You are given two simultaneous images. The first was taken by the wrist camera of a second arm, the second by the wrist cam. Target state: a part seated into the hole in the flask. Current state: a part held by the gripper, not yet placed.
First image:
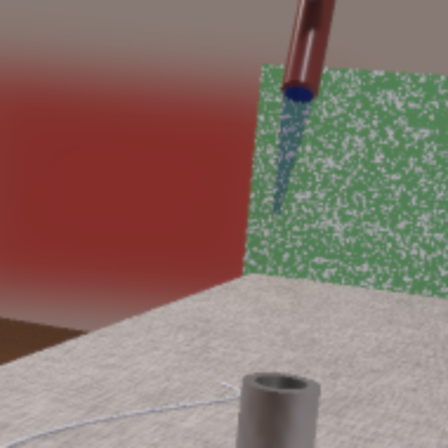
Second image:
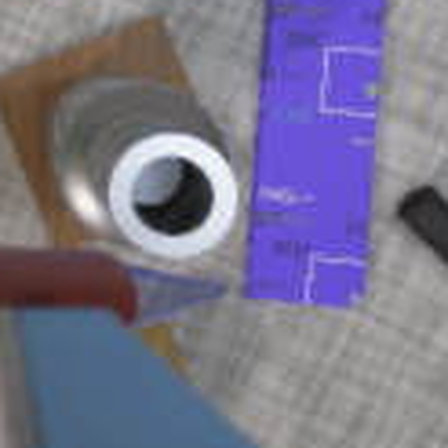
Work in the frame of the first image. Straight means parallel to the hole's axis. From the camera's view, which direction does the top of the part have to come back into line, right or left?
Left

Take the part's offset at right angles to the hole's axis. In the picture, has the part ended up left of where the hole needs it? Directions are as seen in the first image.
Yes

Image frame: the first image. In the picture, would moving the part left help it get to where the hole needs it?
No

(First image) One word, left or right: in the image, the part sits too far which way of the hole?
left

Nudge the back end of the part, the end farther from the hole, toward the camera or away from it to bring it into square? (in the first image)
Toward the camera

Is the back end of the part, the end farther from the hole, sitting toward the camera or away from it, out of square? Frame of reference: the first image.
Away from it

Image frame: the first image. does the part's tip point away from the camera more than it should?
no
